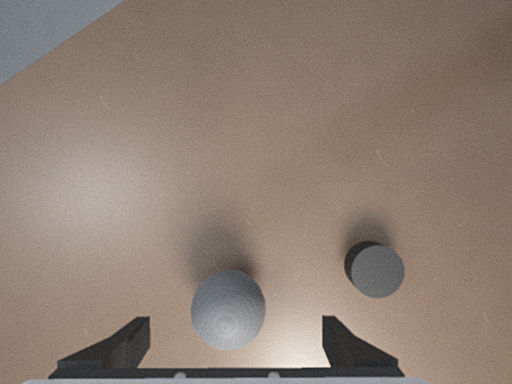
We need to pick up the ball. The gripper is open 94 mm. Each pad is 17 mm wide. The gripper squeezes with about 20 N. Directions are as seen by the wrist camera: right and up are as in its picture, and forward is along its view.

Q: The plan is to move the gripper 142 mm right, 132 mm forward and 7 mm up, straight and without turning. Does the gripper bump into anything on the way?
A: No.

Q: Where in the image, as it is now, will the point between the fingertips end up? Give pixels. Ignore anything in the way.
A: (389, 262)

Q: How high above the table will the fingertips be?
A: 38 mm

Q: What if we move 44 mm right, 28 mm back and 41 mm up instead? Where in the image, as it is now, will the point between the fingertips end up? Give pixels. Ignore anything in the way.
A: (328, 268)

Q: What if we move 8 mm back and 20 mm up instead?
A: (235, 300)
